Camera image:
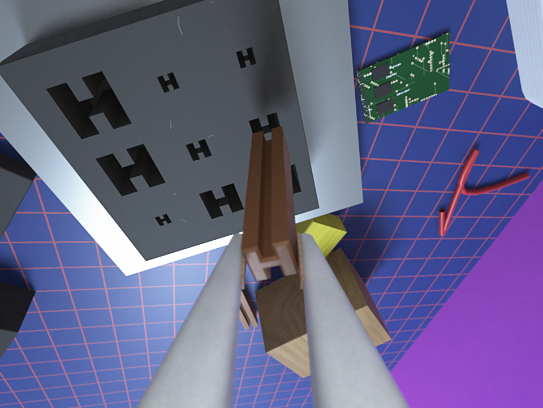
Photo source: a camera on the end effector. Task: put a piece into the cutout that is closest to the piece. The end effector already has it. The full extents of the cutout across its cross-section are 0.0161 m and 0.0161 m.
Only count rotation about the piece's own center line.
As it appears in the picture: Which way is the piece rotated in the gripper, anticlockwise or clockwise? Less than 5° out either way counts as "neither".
anticlockwise
